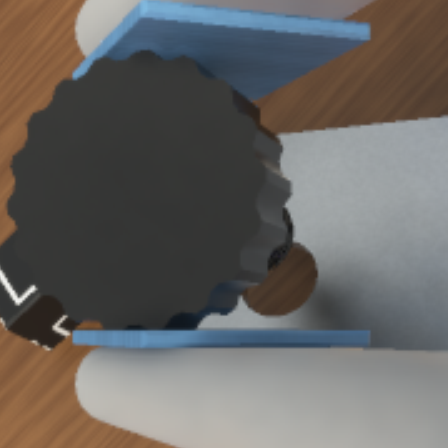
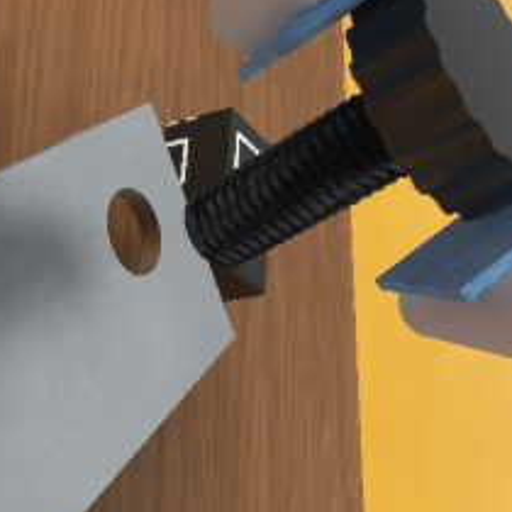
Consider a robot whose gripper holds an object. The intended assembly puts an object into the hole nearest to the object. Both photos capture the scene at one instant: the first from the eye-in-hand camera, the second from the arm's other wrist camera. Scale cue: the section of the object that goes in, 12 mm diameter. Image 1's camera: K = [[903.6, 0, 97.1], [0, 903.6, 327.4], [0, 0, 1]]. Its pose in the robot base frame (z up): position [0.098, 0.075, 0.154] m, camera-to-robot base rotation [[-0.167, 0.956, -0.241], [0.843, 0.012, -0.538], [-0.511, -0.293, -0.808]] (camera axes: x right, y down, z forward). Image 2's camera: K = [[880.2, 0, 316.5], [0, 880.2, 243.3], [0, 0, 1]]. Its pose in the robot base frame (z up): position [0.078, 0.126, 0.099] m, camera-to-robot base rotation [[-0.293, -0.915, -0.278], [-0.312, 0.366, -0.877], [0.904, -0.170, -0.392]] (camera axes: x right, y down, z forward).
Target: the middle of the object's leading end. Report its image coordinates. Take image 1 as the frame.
[255, 234]

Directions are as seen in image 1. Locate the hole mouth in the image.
[277, 277]

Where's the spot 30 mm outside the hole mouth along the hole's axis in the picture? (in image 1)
[198, 201]

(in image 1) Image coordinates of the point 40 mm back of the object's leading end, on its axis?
[151, 199]

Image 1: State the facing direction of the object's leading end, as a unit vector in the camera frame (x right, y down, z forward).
[0.44, 0.00, 0.90]

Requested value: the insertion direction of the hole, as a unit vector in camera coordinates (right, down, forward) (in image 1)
[0.51, 0.29, 0.81]

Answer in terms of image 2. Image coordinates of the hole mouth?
[135, 231]

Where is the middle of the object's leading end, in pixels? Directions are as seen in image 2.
[214, 231]

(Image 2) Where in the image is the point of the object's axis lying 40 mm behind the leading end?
[451, 93]

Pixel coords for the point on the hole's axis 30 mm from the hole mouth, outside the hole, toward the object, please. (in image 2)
[322, 191]

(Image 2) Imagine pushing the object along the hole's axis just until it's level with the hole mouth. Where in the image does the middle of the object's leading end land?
[136, 247]

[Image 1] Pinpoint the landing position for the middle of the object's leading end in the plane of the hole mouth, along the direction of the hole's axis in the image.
[286, 265]

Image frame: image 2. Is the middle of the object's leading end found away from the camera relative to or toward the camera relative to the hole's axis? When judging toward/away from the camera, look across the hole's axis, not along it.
toward

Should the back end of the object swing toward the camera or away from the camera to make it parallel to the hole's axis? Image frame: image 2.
away

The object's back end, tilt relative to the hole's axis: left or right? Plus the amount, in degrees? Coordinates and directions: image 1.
right, 3 degrees

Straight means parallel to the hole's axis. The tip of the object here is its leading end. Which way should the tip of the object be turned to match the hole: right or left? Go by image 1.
Right
